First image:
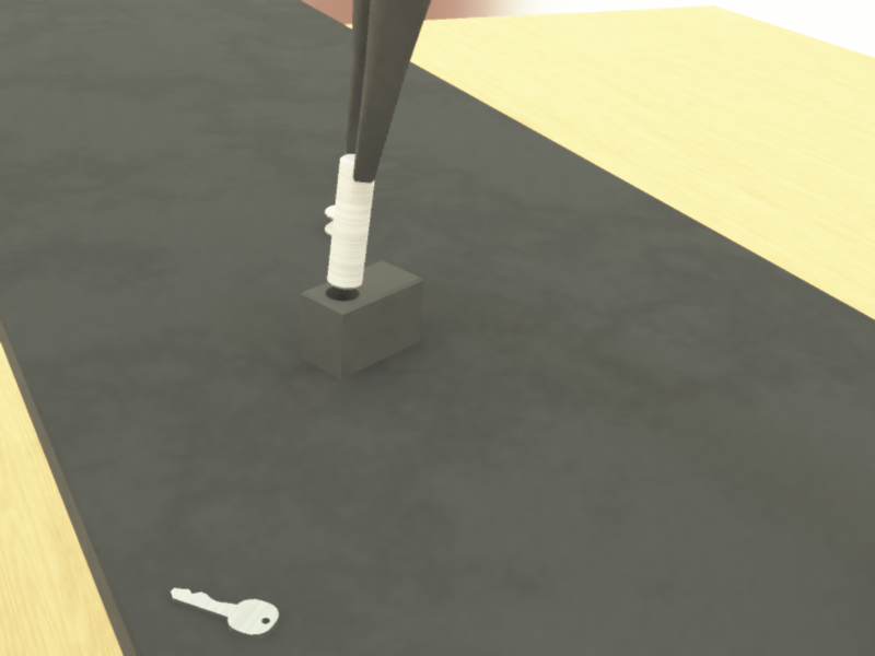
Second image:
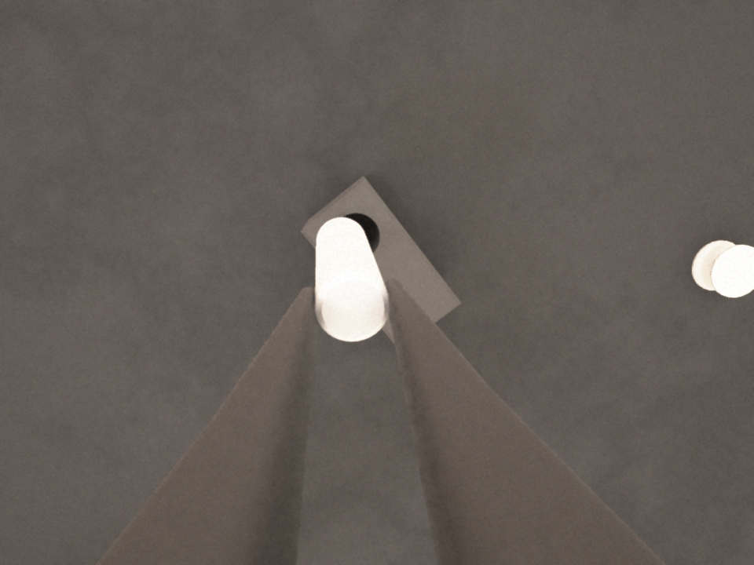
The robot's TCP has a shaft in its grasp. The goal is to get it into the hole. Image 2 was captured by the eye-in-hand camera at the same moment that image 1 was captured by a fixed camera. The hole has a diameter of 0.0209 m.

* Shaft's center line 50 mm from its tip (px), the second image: [347, 278]
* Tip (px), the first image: [344, 283]

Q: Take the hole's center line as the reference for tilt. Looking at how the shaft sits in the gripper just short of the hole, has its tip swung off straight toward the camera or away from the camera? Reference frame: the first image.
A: Its tip has swung 4.0° toward the camera.

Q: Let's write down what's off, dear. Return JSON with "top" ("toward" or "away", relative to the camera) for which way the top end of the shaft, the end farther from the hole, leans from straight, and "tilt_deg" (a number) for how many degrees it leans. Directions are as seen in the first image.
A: {"top": "away", "tilt_deg": 4.0}
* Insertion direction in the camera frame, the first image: [-0.07, 0.88, 0.47]
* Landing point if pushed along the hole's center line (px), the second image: [341, 237]
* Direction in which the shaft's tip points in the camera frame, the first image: [-0.14, 0.91, 0.40]
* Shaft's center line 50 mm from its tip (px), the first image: [353, 204]
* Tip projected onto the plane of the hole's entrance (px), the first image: [344, 298]

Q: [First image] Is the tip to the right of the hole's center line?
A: Yes

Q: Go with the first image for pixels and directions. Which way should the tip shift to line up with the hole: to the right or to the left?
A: Left
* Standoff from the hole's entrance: 9.6 mm

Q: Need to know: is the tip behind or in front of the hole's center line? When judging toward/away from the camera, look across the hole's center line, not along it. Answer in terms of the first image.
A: In front

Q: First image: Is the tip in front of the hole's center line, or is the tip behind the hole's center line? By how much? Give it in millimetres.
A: In front, 6.3 mm
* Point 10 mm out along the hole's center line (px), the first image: [342, 278]

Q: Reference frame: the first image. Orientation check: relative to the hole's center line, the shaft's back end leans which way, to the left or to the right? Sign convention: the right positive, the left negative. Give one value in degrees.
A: 4.4

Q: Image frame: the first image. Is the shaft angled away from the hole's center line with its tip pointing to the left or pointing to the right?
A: Left
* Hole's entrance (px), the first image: [342, 293]
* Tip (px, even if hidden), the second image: [341, 240]
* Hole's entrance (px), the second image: [356, 236]
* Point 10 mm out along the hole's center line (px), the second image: [356, 240]
